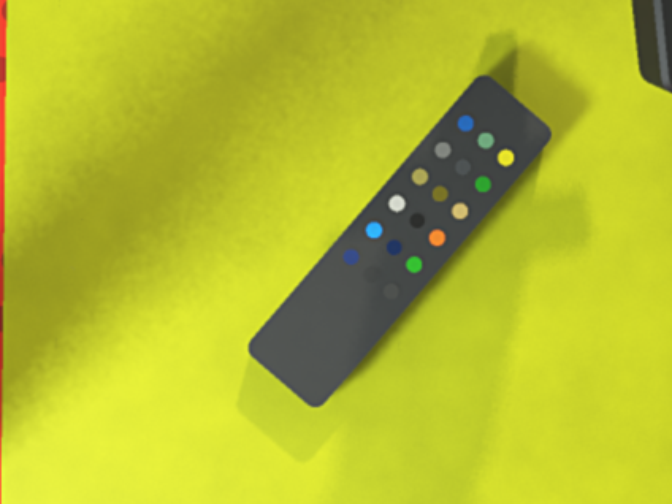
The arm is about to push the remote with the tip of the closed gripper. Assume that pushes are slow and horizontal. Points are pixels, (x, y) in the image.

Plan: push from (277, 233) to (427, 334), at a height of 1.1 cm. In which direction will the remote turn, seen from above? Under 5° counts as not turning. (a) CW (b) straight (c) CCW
c

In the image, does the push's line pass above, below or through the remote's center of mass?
Below it

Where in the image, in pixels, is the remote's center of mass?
(399, 241)

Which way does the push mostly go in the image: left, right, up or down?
right
